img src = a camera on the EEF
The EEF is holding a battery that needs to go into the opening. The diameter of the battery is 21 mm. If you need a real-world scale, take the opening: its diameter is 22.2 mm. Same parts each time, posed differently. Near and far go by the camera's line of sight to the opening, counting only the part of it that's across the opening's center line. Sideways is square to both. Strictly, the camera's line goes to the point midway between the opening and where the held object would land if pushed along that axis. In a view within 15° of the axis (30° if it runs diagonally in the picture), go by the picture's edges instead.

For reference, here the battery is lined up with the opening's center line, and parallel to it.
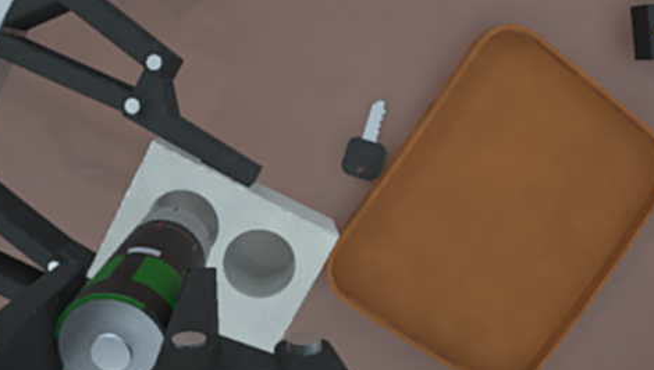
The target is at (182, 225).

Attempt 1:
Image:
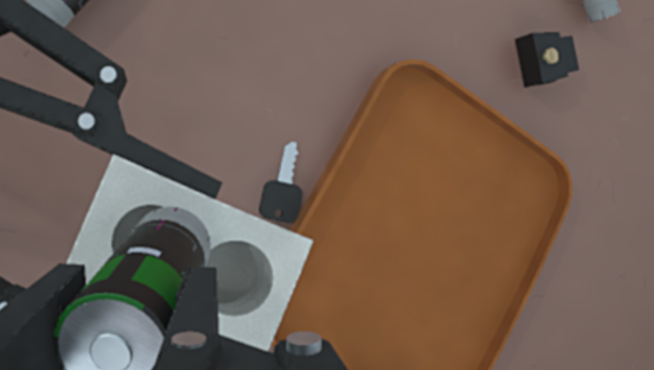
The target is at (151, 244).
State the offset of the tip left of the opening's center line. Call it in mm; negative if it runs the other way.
-5.2
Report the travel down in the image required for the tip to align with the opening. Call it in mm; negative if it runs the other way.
0.6
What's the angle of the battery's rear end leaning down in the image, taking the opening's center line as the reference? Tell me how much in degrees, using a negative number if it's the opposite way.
10

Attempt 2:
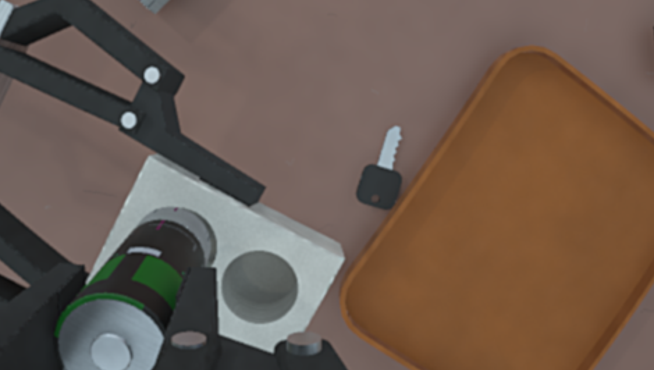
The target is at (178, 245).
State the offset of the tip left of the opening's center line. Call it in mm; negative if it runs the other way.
-0.1
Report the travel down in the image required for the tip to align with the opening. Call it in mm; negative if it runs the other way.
2.6
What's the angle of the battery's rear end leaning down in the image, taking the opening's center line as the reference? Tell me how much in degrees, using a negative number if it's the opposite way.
4

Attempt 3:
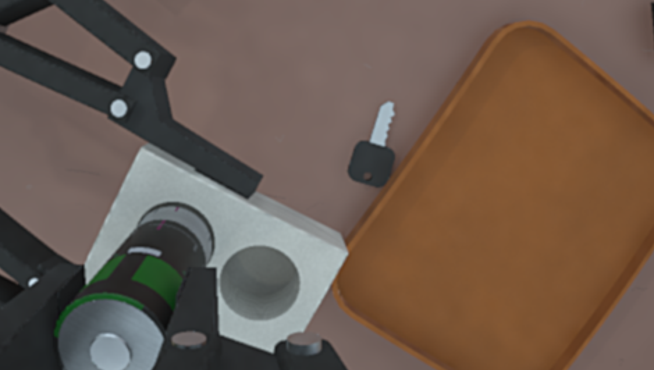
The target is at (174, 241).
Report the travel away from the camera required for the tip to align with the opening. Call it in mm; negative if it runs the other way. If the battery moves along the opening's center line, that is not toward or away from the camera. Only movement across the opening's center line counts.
-0.5

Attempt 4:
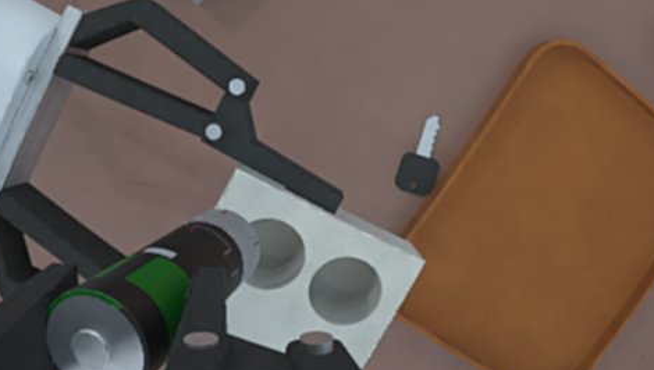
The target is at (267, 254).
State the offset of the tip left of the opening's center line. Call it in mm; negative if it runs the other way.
12.8
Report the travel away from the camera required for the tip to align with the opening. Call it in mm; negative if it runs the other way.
5.4

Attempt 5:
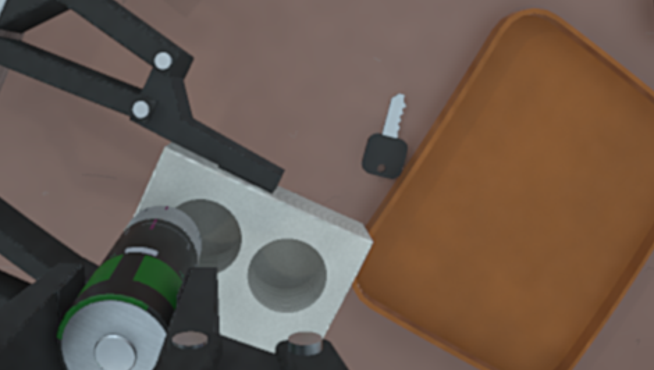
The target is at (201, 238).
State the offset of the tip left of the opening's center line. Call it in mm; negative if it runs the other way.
8.8
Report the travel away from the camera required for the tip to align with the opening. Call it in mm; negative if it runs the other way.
-5.0

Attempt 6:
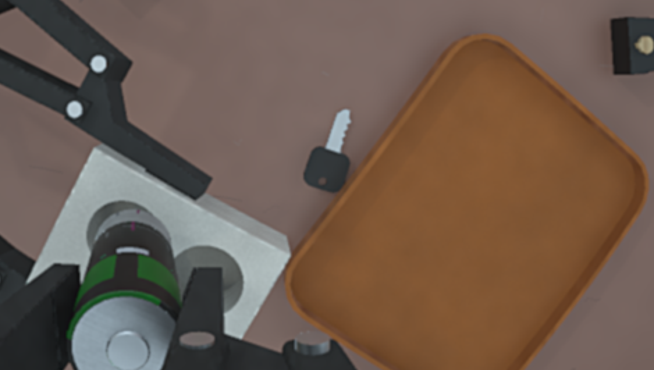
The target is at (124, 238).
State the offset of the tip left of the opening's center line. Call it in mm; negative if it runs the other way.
-4.0
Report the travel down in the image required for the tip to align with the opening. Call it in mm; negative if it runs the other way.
-0.2
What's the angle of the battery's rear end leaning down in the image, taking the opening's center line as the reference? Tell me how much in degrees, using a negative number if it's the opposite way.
-1
